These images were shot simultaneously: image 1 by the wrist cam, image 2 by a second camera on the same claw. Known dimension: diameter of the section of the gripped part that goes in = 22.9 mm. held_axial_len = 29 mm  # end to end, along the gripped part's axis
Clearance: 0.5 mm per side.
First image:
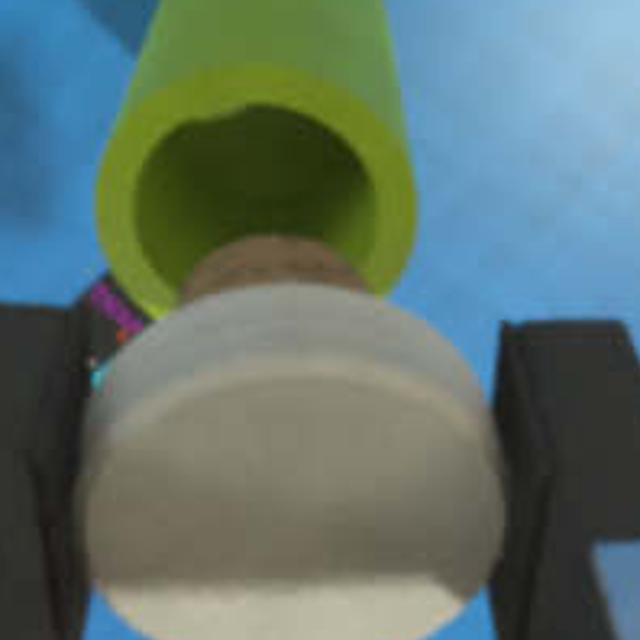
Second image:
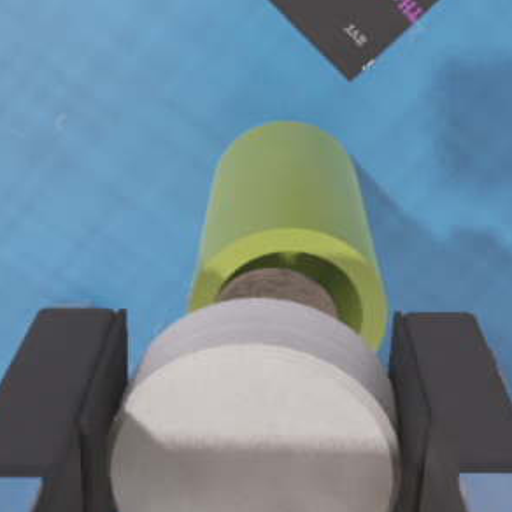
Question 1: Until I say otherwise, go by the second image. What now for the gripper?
Swing the gripped part's back end 4° right, pivoting on its leading end. Shift the gripped part 2 mm right and 6 mm away from the camera. Then push it straight in.
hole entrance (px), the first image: x=255, y=217
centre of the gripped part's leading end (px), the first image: x=274, y=322
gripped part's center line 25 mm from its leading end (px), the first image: x=292, y=504
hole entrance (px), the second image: x=287, y=318
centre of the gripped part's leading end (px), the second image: x=274, y=325
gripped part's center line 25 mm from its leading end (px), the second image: x=256, y=452
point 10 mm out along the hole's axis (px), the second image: x=288, y=357
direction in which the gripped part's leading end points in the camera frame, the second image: [-0.01, -0.28, 0.96]
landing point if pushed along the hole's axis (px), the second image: x=274, y=287
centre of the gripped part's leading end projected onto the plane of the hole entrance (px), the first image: x=277, y=266

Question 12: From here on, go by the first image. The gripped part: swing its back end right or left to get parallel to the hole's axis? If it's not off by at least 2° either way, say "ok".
left

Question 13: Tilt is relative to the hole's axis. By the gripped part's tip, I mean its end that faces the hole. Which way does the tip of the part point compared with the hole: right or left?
Left
